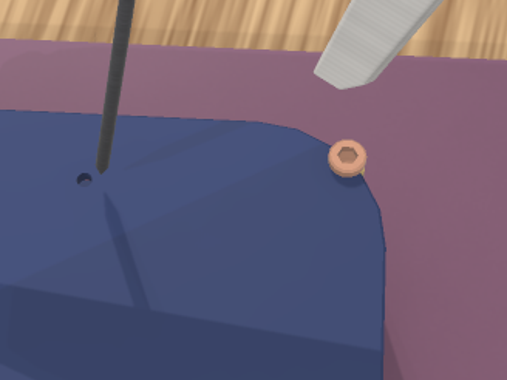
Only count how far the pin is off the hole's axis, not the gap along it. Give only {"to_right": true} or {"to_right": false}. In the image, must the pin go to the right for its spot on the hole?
{"to_right": false}
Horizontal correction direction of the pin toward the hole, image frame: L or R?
L
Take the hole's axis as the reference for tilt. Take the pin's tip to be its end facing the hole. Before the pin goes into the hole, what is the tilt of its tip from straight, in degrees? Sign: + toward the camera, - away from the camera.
-2°
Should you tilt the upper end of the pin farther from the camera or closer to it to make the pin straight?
farther
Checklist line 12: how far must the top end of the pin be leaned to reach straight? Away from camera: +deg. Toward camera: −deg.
2°
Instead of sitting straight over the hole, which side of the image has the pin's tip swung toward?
Left
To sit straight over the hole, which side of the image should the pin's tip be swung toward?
Right
